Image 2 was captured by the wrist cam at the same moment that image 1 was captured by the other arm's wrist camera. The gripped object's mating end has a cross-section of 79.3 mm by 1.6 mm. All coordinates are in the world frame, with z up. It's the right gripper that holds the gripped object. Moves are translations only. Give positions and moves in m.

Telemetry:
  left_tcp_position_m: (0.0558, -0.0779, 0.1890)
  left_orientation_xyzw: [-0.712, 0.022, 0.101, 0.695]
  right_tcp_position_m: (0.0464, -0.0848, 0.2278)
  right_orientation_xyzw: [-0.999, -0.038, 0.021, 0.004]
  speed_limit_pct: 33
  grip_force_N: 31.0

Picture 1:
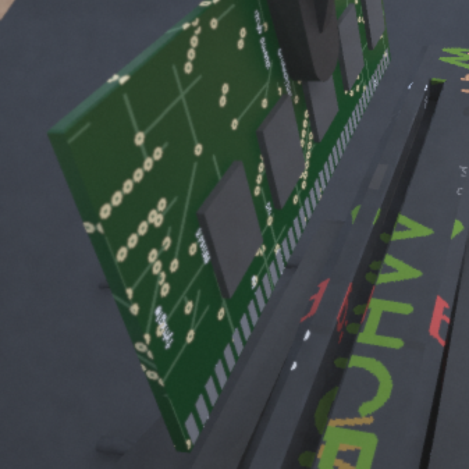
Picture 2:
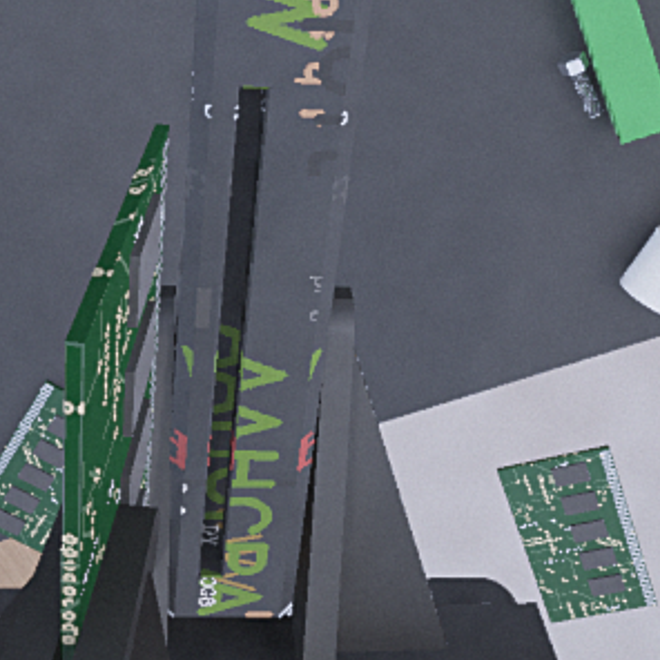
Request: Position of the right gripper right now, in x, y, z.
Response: (0.0464, -0.0848, 0.2278)
